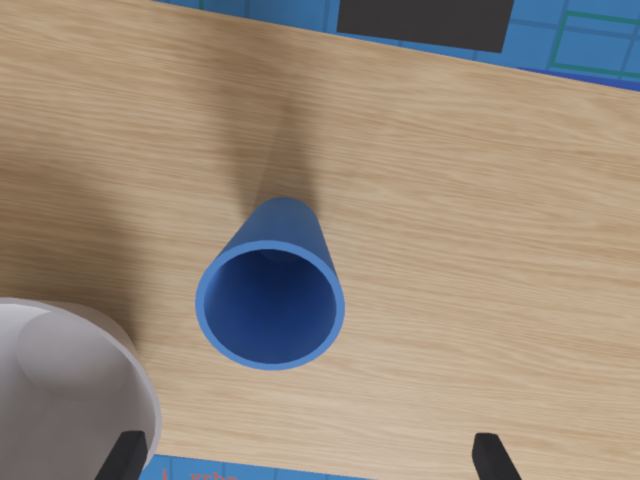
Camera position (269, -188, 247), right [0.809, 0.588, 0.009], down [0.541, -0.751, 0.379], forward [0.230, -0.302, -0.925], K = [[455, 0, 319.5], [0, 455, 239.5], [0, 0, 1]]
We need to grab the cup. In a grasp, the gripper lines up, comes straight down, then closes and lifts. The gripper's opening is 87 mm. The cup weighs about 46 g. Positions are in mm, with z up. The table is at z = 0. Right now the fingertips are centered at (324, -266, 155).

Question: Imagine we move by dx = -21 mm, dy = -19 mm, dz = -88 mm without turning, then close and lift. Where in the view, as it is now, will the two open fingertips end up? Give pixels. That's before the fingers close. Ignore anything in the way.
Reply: (152, 291) and (346, 293)

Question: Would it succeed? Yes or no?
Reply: Yes
